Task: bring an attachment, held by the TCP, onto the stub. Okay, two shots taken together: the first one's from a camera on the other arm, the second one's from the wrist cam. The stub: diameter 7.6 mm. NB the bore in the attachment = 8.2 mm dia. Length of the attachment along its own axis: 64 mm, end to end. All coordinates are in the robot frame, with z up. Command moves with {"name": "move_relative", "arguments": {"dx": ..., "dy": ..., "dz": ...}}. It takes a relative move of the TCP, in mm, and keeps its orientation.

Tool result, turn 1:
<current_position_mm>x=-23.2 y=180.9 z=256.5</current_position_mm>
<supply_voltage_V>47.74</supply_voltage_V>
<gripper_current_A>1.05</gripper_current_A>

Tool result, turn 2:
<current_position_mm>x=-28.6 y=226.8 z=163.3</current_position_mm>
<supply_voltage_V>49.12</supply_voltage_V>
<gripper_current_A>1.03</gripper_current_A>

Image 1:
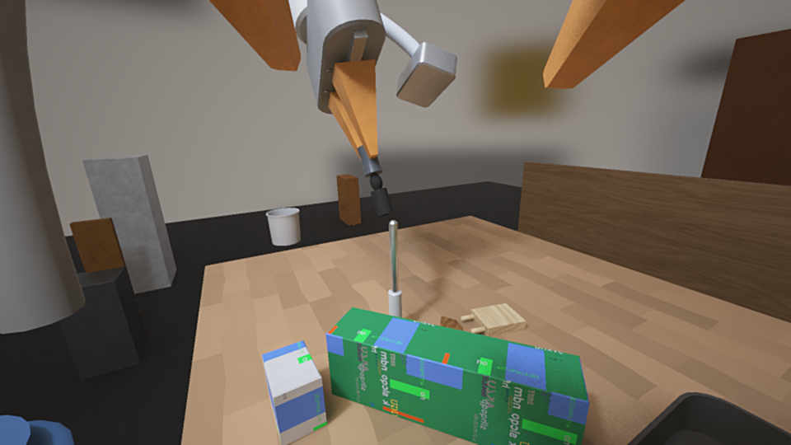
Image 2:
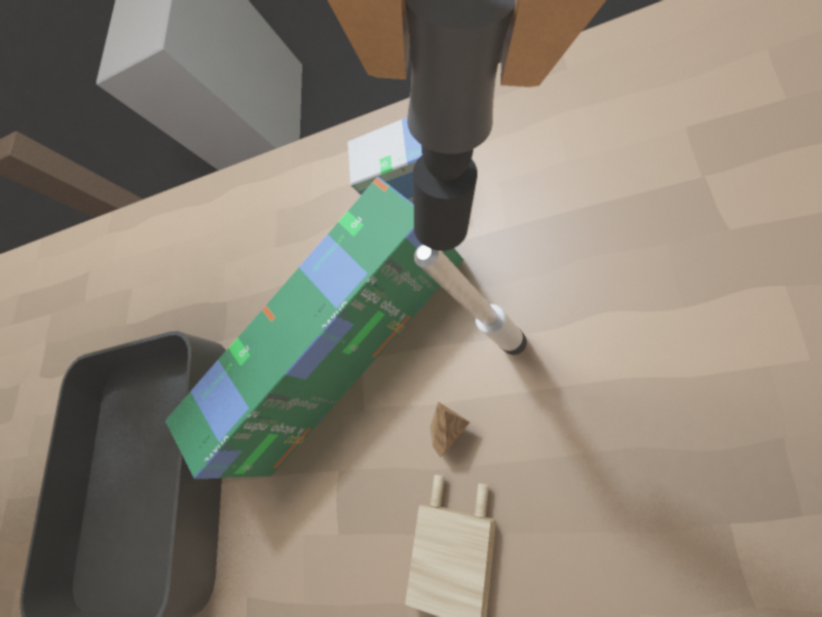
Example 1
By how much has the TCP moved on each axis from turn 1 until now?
x=-5.4 y=45.9 z=-93.2
